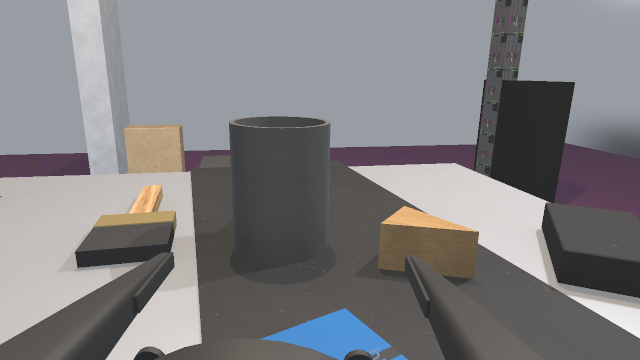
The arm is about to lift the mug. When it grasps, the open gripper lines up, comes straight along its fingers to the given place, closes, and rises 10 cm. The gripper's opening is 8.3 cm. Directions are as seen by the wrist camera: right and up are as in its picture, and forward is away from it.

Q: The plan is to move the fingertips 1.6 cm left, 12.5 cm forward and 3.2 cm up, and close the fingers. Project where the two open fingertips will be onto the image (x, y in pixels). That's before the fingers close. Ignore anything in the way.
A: (217, 175) and (341, 177)

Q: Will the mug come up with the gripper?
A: No
